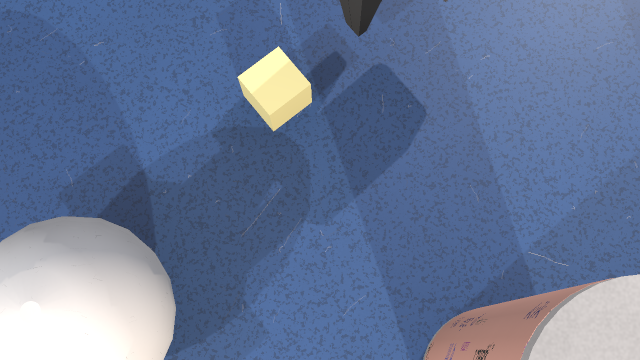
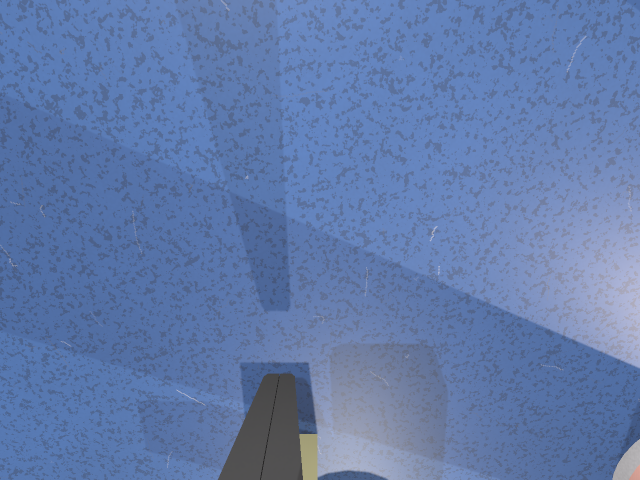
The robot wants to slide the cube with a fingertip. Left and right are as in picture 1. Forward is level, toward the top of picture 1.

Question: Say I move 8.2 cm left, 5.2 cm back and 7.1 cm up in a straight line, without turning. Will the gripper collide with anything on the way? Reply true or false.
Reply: false
